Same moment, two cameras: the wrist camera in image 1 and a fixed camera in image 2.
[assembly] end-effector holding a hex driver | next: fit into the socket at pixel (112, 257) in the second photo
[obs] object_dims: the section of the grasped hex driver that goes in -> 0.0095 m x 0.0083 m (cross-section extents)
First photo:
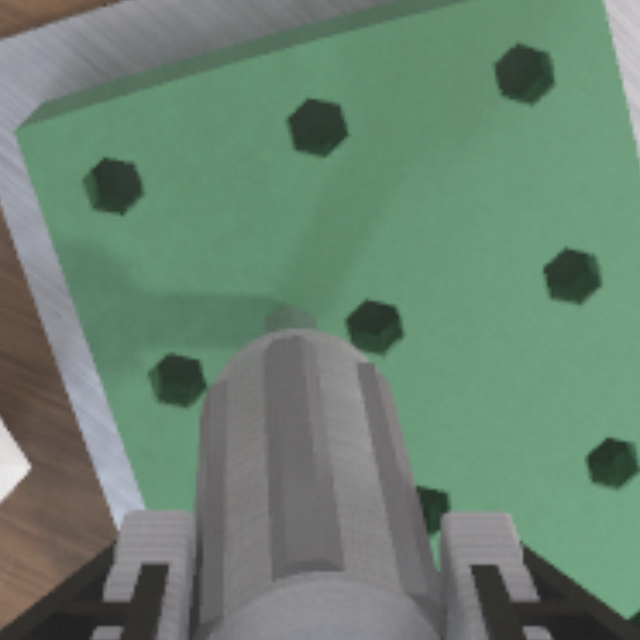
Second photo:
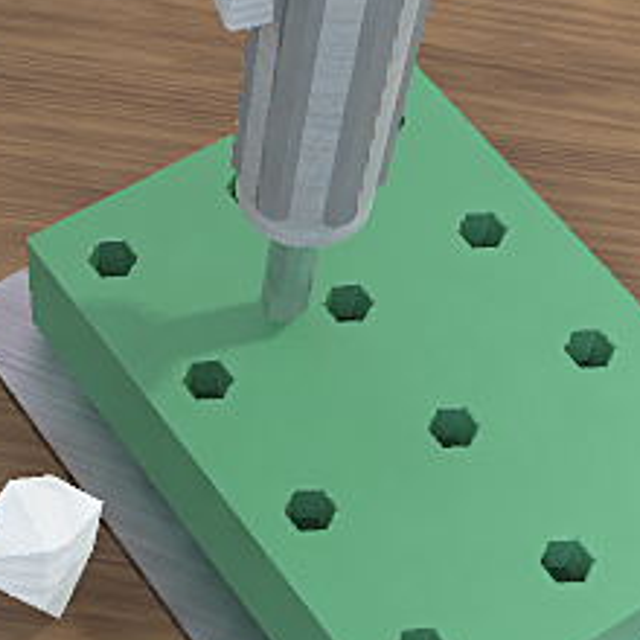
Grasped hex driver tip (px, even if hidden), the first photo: x=290, y=330
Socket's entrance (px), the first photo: x=112, y=186
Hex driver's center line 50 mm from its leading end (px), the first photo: x=301, y=451
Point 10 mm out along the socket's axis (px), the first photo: x=105, y=200
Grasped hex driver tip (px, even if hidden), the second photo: x=283, y=306
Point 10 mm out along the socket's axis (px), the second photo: x=111, y=227
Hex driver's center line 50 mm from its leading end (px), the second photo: x=313, y=140
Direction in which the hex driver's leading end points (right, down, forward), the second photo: [-0.04, 0.44, 0.90]
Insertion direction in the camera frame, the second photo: [0.00, 0.46, 0.89]
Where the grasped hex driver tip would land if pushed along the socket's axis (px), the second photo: x=282, y=316
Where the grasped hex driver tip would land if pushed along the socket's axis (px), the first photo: x=290, y=324
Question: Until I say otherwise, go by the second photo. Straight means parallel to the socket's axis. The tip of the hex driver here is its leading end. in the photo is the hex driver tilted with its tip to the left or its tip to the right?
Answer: left
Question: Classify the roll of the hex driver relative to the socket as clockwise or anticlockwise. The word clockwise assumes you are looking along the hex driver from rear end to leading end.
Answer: Clockwise
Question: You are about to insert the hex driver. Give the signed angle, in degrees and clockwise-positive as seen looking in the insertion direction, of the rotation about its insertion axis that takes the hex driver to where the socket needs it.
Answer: -16°
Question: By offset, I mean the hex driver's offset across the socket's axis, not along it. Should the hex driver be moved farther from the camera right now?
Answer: Yes
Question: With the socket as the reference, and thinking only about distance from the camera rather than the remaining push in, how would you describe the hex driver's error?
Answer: Closer to the camera than the target
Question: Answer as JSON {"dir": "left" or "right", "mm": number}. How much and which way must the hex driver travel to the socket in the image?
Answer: {"dir": "left", "mm": 34.8}
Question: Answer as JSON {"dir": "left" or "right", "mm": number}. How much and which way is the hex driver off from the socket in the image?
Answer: {"dir": "right", "mm": 34.8}
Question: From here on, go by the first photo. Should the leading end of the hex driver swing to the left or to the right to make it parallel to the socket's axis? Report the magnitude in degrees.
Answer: Right, 2°
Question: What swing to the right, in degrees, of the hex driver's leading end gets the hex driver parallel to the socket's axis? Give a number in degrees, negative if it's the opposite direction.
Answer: +2
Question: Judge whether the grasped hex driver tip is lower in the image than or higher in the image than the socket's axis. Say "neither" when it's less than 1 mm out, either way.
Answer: Lower
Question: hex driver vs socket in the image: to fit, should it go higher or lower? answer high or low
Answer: high
